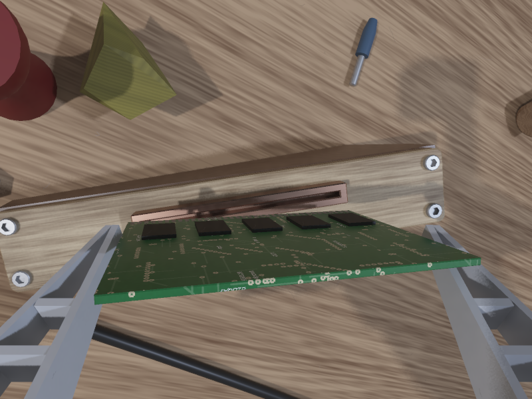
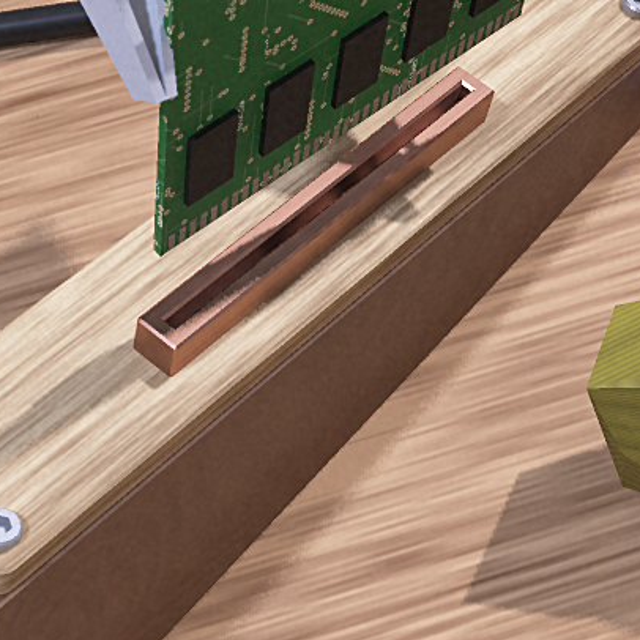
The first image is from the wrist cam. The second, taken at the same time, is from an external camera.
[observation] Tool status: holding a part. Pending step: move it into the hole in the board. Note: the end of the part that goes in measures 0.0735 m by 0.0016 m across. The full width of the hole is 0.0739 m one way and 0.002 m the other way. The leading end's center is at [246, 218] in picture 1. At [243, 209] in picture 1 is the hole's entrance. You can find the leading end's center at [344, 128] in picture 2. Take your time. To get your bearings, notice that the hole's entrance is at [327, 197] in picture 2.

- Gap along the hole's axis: 15.3 mm
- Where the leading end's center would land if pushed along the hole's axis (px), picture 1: [243, 209]
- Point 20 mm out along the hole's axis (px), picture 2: [350, 106]
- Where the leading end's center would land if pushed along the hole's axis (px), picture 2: [326, 197]
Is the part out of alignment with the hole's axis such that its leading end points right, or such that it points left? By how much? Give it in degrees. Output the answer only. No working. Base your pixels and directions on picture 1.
Left, 7°
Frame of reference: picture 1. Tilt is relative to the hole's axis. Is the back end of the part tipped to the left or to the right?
right
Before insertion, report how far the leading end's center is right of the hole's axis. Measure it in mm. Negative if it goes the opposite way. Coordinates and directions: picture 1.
0.0
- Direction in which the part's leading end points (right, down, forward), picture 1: [-0.25, -0.14, 0.96]
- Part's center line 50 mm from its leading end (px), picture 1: [296, 263]
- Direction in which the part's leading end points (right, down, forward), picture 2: [-0.07, 0.48, 0.87]
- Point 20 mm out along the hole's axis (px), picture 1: [247, 221]
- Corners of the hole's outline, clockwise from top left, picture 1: [143, 221], [336, 191], [337, 197], [144, 227]
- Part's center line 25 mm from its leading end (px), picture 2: [363, 16]
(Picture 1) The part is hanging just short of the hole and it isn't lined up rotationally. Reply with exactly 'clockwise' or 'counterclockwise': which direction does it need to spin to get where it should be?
counterclockwise
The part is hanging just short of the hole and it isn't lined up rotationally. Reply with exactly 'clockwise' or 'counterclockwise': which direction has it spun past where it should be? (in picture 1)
clockwise
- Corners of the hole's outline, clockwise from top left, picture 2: [170, 314], [458, 85], [467, 92], [180, 322]
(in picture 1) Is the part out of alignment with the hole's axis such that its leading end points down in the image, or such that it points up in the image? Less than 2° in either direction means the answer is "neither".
neither
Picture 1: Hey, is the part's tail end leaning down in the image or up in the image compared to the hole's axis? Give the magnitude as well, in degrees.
Up, 1°
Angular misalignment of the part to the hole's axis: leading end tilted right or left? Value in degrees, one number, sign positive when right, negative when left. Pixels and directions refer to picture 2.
3
